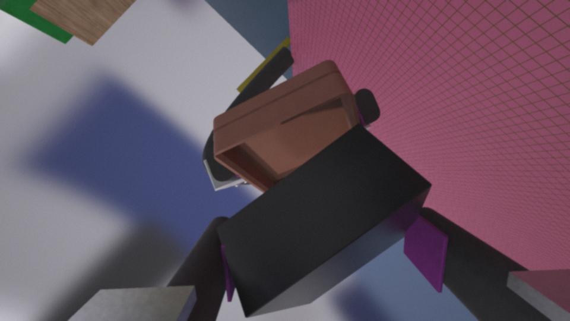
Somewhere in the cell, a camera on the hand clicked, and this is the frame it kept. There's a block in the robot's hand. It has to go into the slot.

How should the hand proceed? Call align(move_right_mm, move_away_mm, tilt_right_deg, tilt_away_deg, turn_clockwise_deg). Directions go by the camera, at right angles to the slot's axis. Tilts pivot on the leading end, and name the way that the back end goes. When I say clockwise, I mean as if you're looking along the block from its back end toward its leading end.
align(1.3, 10.2, -17, 4, -1)

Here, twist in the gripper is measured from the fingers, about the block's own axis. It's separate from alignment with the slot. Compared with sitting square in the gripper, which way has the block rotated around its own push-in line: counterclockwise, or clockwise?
It has rotated counterclockwise, by 23 degrees.

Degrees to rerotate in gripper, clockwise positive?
+23°

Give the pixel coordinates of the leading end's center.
(311, 202)

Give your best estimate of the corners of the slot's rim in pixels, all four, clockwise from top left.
(220, 156), (345, 99), (362, 164), (276, 196)

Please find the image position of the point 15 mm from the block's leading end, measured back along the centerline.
(332, 233)

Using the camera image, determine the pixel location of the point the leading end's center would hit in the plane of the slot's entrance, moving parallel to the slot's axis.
(296, 151)

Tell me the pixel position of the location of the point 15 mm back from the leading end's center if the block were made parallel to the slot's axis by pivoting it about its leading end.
(321, 238)
